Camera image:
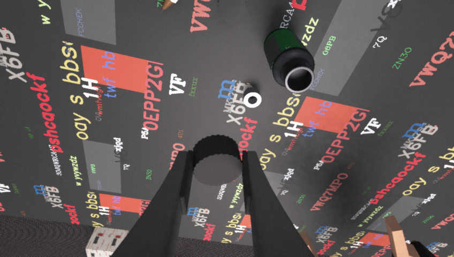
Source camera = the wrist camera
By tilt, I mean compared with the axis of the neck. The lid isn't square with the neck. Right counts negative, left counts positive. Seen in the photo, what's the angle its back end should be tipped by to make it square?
7°

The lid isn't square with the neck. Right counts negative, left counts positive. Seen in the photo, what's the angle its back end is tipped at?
-7°

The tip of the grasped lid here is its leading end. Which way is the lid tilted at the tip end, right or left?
Left

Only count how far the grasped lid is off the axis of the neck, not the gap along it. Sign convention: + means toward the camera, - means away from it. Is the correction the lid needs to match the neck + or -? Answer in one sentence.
The correction is +.

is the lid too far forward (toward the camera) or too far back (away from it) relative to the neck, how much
too far back, 5.8 mm

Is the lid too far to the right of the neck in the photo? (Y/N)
N

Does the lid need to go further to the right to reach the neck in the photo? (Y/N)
Y

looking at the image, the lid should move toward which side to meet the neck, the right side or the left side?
the right side

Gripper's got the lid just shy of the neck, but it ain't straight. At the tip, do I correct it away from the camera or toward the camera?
Away

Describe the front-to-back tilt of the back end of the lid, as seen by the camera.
Leaning away from the camera
